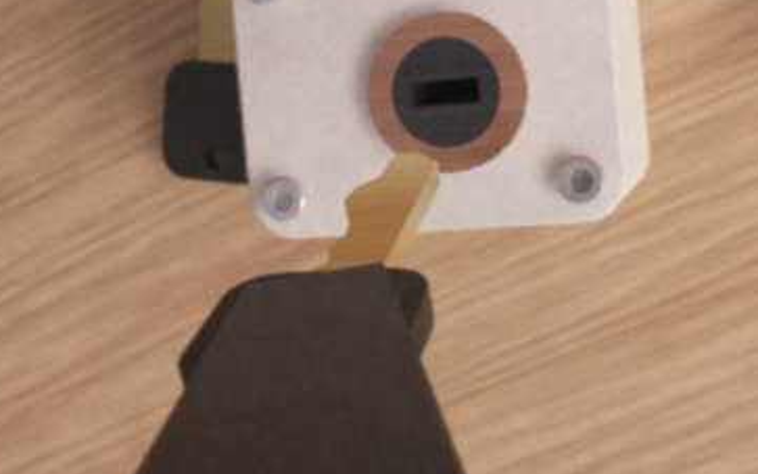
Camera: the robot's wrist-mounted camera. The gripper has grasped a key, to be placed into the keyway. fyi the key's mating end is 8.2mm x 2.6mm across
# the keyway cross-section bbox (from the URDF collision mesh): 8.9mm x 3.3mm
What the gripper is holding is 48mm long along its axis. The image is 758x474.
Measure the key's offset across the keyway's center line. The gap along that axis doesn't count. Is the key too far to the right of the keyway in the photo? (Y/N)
Y

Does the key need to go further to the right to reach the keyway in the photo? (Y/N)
N

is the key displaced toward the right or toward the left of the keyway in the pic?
toward the right

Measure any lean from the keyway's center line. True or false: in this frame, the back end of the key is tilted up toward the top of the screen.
False

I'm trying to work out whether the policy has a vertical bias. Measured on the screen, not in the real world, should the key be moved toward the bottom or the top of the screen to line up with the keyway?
Top

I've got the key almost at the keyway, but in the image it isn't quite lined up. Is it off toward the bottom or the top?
bottom
